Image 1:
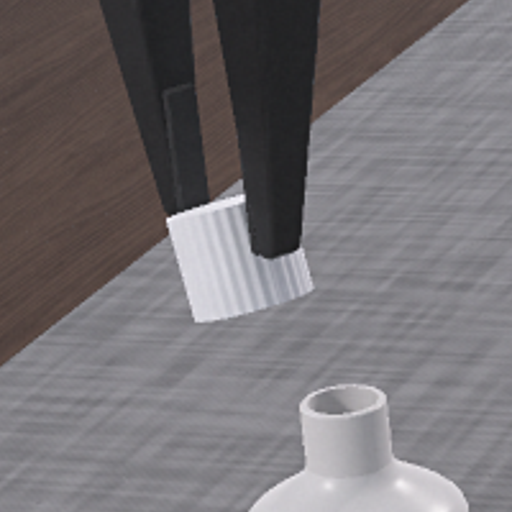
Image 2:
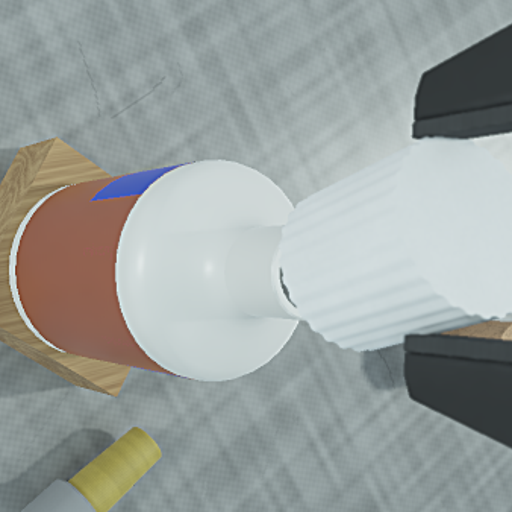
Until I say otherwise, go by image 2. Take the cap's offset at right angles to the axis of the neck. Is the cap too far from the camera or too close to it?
Too close to the camera, by 17.5 mm.

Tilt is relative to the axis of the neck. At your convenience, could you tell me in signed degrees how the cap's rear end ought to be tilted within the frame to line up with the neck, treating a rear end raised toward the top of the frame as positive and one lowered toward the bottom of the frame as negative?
-16°
